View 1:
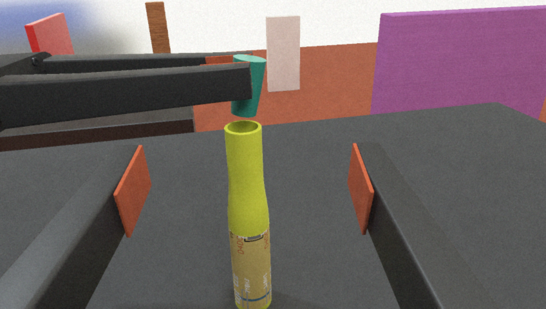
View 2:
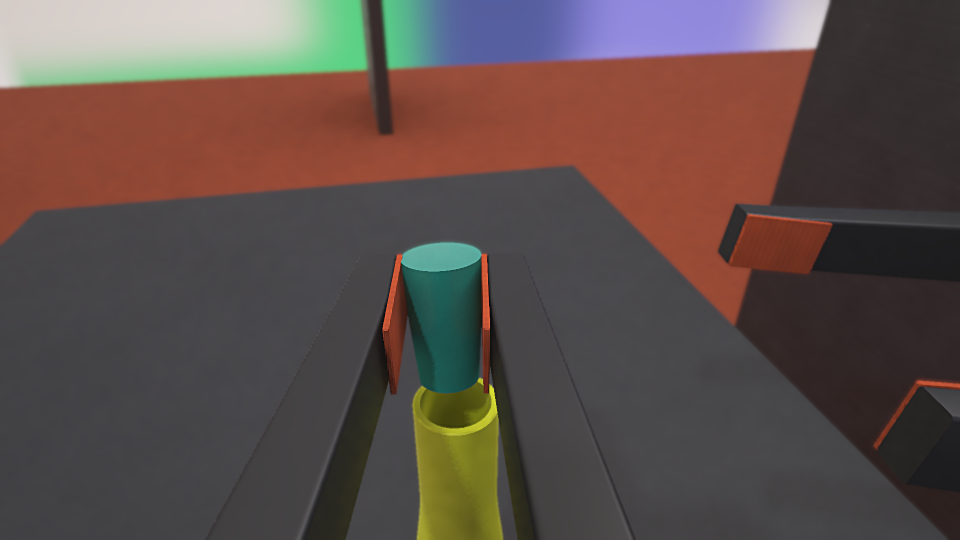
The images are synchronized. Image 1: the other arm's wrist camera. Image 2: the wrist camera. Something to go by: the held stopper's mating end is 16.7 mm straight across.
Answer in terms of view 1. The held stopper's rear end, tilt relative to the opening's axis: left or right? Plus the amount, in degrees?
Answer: Right, 10 deg

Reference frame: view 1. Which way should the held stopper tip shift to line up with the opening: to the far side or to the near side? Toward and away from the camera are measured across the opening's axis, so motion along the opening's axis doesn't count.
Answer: Near side

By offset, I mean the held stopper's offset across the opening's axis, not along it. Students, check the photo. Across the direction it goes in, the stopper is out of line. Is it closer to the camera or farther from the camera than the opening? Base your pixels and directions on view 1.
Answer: Farther
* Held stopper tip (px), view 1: (243,113)
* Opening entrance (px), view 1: (242,126)
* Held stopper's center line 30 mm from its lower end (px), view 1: (249,59)
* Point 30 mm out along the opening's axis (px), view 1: (239,74)
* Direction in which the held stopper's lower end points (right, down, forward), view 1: [-0.14, 0.90, 0.41]
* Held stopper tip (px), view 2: (449,375)
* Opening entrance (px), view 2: (455,401)
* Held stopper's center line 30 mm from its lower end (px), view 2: (441,258)
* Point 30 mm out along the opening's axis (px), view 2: (452,300)
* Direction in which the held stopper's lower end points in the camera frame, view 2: [0.04, 0.93, 0.38]
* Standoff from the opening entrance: 7.6 mm
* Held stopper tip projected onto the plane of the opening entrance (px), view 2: (450,399)
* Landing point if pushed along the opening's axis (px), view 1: (244,125)

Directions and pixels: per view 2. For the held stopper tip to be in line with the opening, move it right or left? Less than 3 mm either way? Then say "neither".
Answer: neither

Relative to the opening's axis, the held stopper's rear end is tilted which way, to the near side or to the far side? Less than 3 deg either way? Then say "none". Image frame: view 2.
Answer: Far side

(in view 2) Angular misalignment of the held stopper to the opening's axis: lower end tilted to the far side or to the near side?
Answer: Near side
